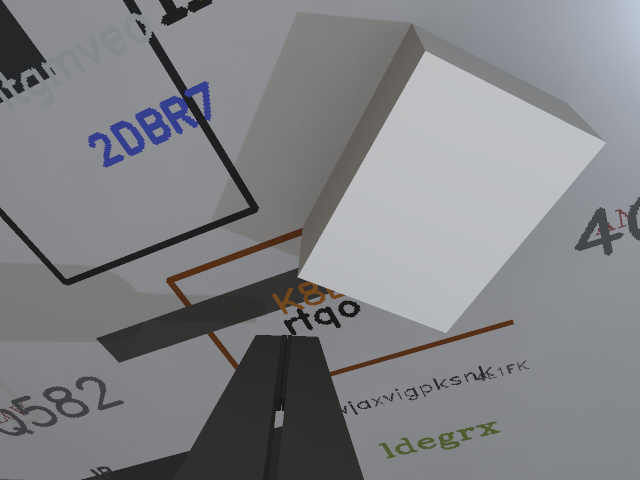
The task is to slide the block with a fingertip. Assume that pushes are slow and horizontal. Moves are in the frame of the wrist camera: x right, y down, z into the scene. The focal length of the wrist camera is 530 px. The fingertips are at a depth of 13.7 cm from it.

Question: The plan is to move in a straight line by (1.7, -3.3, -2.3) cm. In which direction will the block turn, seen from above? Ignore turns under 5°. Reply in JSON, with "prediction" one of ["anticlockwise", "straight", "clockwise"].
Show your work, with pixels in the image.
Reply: The push goes from (287, 341) to (359, 209).
In the image, it goes mostly up.
The center of mass is at (430, 191). Projected to the push's height, it's at (432, 197).
The push's line passes left of the center of mass.
Pushing up, left of the center of mass, turns it clockwise.
Answer: {"prediction": "clockwise"}
